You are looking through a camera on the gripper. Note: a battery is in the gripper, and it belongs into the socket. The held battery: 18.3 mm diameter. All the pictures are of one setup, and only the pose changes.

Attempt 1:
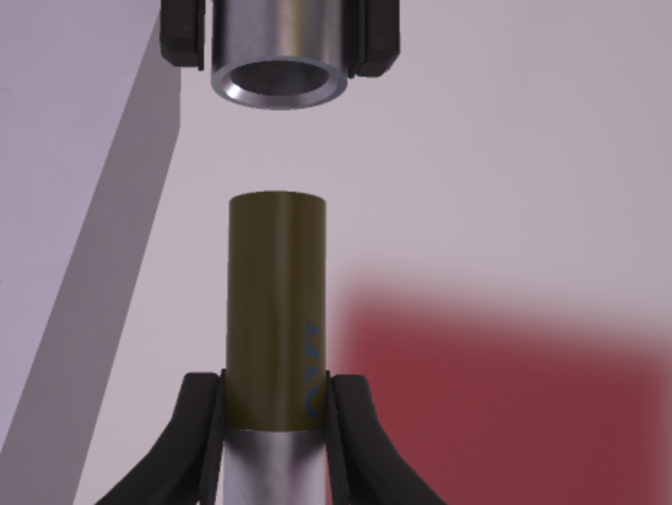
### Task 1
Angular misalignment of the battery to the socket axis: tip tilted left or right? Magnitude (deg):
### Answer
0°
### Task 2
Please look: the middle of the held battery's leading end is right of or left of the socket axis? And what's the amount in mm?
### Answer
0.0 mm
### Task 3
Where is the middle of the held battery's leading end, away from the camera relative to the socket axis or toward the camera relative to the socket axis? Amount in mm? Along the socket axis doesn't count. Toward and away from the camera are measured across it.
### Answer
0.0 mm
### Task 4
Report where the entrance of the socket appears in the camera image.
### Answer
[279, 85]
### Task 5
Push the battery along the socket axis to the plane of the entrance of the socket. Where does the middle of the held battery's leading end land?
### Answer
[279, 85]

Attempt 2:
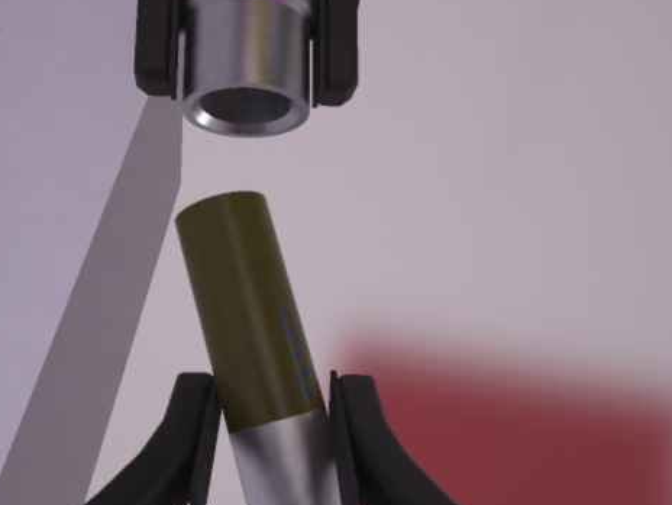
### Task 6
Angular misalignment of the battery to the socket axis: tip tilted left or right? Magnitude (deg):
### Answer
Left, 16°
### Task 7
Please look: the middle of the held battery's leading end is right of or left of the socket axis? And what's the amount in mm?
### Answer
Left, 4.6 mm
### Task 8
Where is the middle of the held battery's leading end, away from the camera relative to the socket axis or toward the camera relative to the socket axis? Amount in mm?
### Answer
Toward, 3.4 mm
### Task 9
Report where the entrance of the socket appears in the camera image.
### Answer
[245, 112]
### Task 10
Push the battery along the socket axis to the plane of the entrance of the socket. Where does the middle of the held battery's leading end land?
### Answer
[223, 104]

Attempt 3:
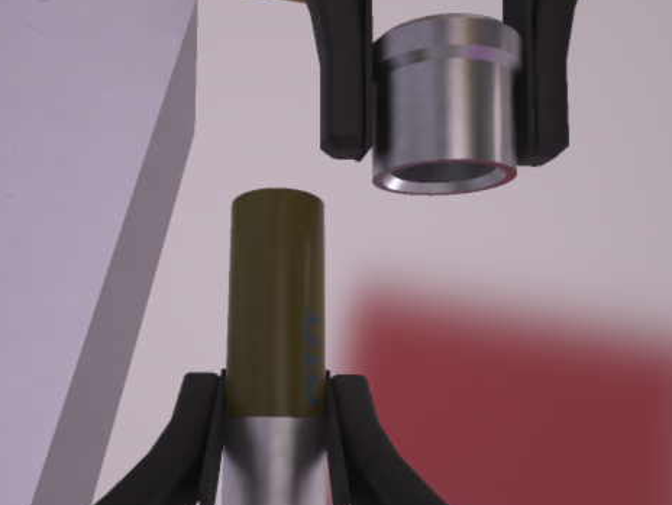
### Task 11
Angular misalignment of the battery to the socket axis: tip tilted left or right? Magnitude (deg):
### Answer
Left, 1°
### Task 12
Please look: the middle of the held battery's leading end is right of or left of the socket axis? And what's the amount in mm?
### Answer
Left, 31.2 mm
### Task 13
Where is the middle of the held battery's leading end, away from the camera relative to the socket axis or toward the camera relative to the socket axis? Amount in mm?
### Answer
Away, 2.7 mm
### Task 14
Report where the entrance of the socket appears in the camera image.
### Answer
[442, 179]
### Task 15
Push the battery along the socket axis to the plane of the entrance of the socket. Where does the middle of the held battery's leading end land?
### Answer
[278, 186]

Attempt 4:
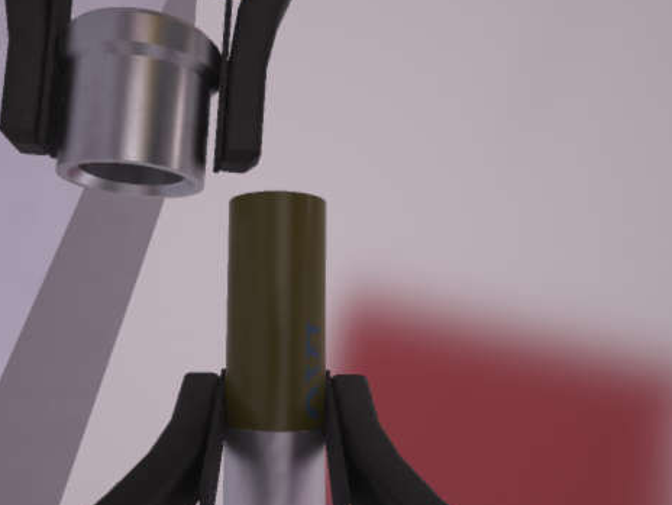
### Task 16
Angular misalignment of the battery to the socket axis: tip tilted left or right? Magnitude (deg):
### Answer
Left, 3°
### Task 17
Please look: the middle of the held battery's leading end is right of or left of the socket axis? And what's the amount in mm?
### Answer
Right, 26.9 mm
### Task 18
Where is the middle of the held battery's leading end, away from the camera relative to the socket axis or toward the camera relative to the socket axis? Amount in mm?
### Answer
Away, 3.5 mm
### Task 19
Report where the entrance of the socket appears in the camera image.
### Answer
[131, 180]
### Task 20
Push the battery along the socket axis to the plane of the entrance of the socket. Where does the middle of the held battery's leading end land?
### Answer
[277, 198]

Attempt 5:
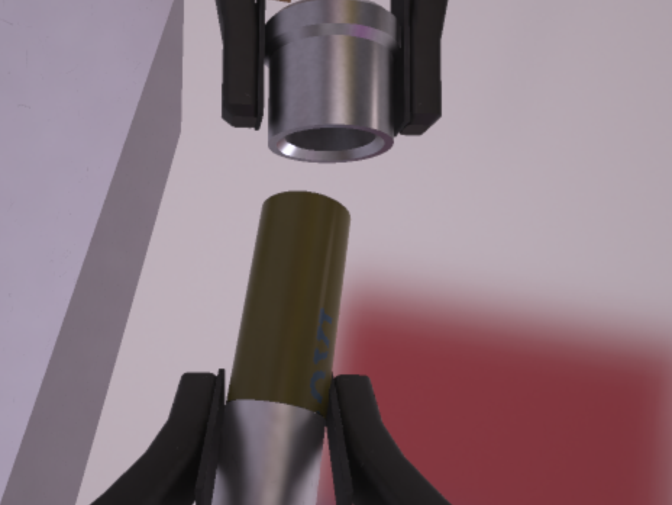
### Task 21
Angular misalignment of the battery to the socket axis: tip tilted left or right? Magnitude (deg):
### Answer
Right, 7°
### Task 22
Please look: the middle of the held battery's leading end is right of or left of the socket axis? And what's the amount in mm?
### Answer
Left, 4.8 mm
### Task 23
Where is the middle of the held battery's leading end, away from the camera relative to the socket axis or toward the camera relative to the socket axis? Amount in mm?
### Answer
Toward, 1.8 mm
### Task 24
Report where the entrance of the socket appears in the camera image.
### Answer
[330, 145]
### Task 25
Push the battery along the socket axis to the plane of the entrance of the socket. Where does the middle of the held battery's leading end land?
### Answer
[306, 143]

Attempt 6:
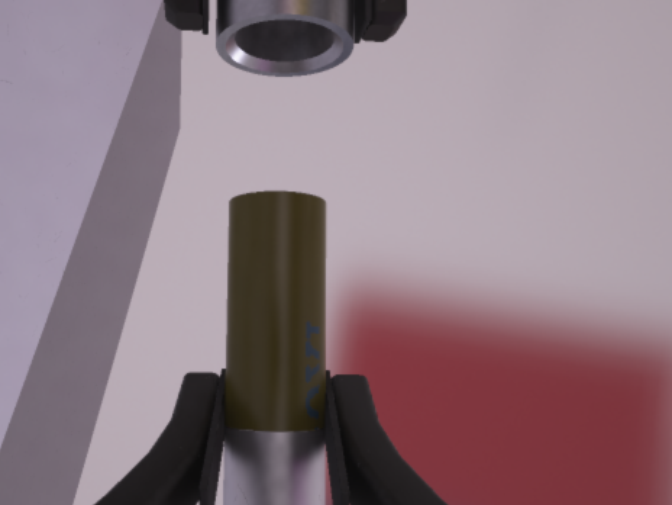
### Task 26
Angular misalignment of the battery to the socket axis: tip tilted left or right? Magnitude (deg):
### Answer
0°
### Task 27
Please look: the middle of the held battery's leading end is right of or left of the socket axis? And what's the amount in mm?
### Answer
Left, 0.9 mm
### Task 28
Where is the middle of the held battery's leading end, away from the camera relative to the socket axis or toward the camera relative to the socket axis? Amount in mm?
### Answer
Away, 1.9 mm
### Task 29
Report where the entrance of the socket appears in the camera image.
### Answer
[284, 48]
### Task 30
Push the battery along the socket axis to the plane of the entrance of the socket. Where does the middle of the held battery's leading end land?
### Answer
[279, 53]

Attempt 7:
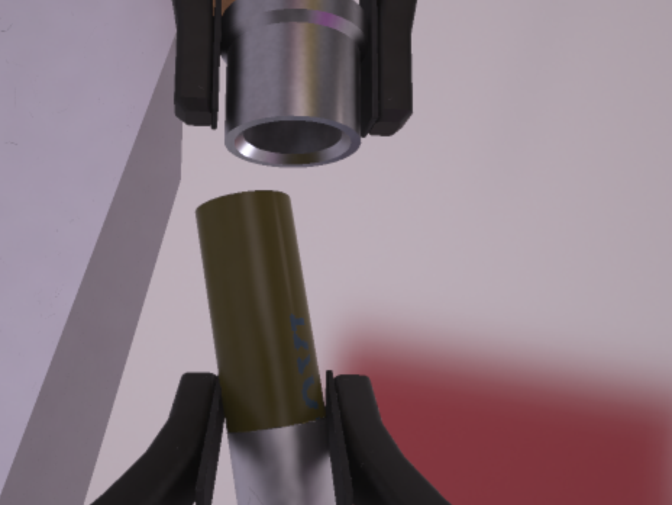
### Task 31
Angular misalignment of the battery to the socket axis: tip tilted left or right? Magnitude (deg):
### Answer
Left, 10°
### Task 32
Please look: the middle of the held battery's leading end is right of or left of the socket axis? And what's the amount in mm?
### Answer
Left, 9.3 mm
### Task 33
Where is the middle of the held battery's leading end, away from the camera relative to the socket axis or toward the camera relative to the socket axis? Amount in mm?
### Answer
Away, 0.9 mm
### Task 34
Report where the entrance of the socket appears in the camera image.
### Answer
[292, 144]
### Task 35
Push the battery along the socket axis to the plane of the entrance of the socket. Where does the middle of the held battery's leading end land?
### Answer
[243, 145]

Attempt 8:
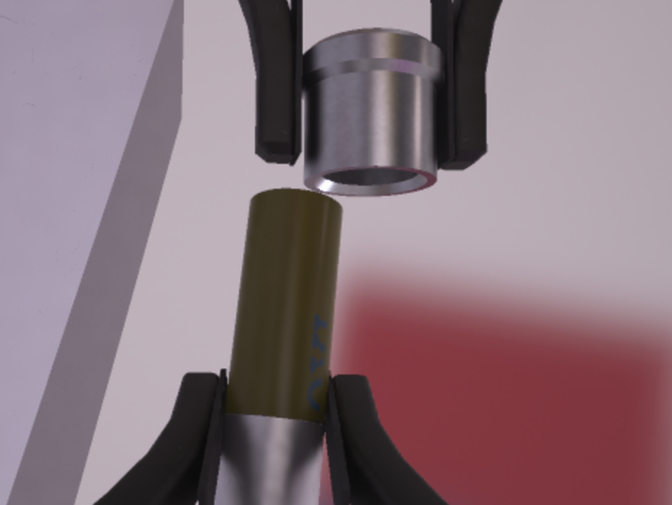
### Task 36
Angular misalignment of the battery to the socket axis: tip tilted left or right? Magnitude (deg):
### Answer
Right, 4°
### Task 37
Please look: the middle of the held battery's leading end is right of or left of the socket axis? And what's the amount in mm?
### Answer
Left, 14.3 mm
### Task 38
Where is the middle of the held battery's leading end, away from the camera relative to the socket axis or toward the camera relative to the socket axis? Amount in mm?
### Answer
Toward, 2.8 mm
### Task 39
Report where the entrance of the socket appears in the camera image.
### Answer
[369, 182]
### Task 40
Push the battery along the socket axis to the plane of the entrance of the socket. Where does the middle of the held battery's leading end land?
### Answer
[296, 180]
